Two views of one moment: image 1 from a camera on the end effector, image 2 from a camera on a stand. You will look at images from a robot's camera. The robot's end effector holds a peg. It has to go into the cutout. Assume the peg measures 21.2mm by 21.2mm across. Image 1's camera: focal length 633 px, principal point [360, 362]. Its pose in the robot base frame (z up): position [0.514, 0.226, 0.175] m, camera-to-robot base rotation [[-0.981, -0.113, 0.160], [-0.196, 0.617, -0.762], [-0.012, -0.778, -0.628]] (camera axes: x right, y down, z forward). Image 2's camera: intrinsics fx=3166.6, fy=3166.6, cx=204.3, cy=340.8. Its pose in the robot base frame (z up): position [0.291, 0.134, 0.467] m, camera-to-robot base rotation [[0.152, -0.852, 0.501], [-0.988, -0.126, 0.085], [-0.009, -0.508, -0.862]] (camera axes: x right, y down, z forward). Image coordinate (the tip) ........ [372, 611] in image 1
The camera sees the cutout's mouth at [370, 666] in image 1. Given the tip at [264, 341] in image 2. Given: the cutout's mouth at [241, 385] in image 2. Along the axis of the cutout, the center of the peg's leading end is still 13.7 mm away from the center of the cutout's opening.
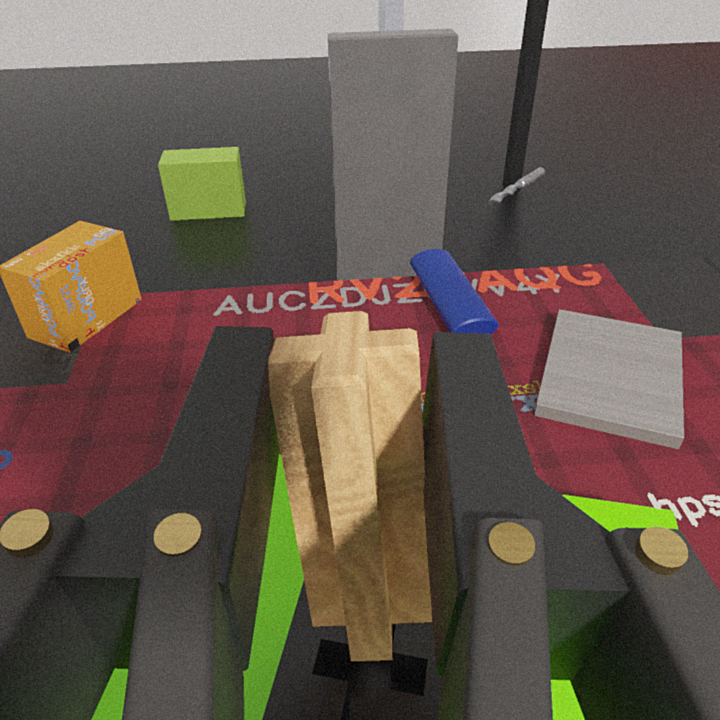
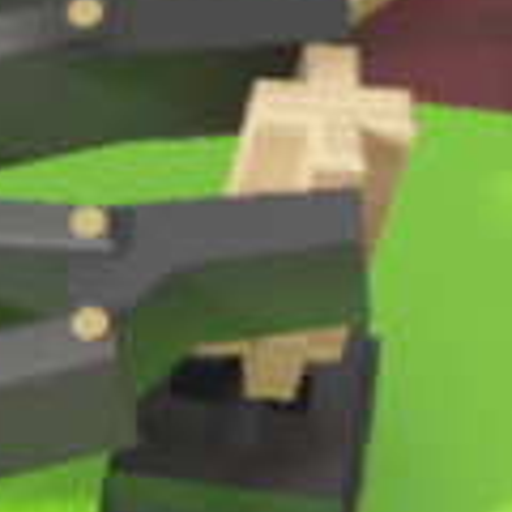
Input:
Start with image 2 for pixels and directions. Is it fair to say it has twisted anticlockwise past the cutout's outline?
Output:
Yes
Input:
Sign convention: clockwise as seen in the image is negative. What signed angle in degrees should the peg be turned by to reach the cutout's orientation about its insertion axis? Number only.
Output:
-10
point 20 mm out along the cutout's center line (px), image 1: [370, 611]
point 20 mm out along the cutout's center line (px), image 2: [241, 317]
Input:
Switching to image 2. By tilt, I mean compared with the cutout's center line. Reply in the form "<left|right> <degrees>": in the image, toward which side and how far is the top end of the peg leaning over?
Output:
right 10
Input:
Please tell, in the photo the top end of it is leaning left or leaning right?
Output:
right
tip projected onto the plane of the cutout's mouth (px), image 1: [372, 649]
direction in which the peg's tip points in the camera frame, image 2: [-0.16, 0.57, 0.81]
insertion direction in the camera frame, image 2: [0.01, 0.51, 0.86]
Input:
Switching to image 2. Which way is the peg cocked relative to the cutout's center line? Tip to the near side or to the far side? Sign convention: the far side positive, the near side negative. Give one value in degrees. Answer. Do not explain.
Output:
-5
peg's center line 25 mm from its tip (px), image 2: [295, 239]
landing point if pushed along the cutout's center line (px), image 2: [263, 387]
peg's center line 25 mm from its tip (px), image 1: [360, 507]
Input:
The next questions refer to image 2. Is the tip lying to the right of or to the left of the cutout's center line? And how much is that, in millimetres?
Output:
3.5 mm right
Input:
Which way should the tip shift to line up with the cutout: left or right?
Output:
left
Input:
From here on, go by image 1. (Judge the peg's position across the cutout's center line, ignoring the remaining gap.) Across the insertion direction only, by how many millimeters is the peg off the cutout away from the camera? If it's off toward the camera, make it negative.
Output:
+3.4 mm
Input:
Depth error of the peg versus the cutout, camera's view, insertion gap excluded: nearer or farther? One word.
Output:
farther
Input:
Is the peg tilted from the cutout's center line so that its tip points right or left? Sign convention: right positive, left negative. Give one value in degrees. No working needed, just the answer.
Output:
4
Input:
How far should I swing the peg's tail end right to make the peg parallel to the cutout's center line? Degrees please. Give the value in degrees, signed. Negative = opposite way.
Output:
4
